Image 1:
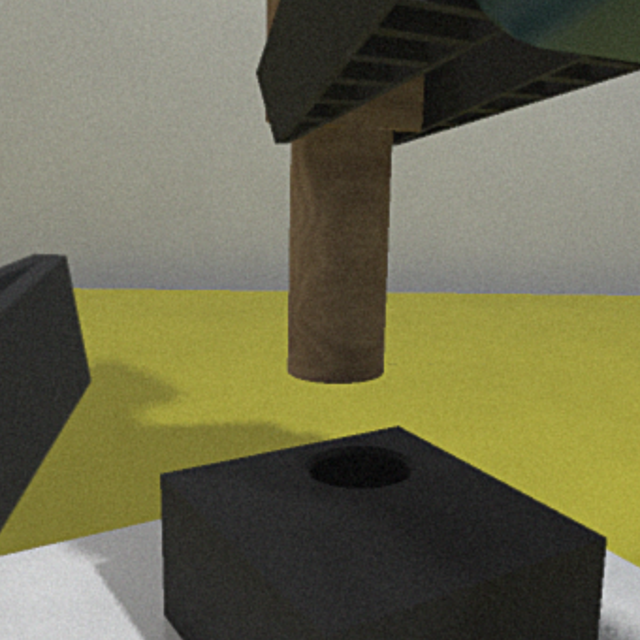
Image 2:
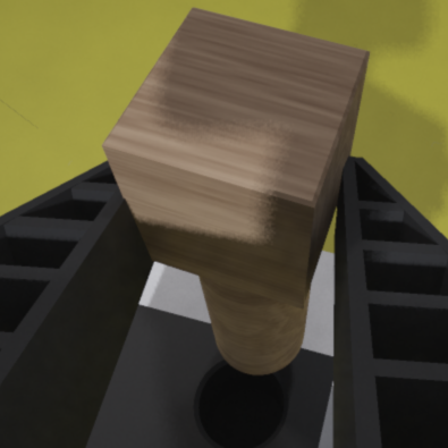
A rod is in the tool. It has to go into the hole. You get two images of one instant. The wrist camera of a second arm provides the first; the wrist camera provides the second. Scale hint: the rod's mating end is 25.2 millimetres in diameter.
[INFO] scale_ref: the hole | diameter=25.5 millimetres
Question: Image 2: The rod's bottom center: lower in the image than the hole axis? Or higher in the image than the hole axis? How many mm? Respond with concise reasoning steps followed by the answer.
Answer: Bottom at [260, 329], hole at [241, 402]
Gap along the axis ≈ 20.8 mm
Pushed straight in, it lands at [262, 351]
Its miss has a component of 51.6 px toward the top of the picture
Scale that way ≈ 3.37 px/mm
Offset = 51.6 / 3.37 = 15.3 mm
=> 15.3 mm higher
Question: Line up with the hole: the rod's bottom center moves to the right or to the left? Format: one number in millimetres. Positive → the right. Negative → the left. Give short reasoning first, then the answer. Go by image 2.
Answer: Bottom at [260, 329], hole at [241, 402]
Gap along the axis ≈ 20.8 mm
Pushed straight in, it lands at [262, 351]
Its miss has a component of 18.6 px to the right
Scale that way ≈ 3.28 px/mm
Offset = 18.6 / 3.28 = 5.7 mm
=> -5.7
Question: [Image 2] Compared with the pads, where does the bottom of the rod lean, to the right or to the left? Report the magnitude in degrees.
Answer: 1 degree left
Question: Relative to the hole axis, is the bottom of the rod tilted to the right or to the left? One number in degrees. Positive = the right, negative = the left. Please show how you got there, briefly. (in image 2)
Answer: Bottom at [260, 329]
50 mm back along its center line: [255, 248]
If it were straight, that would be at [251, 249]
The difference has a component of 3.7 px to the right
At about 4.79 px/mm, that's 3.7 / 4.79 = 0.8 mm
Its tail end leans asin(0.8 / 50) = 1° that way, so its bottom points to the left
=> -1
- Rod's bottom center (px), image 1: [335, 370]
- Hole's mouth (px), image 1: [360, 466]
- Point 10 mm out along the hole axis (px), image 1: [361, 428]
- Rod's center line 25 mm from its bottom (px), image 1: [338, 277]
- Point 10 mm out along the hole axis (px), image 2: [239, 394]
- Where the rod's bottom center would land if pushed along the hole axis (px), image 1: [334, 444]
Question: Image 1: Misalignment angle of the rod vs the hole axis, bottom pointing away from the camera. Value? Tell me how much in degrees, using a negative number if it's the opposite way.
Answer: -1
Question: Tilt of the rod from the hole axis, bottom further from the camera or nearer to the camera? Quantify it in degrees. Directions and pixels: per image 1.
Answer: 1 degree nearer
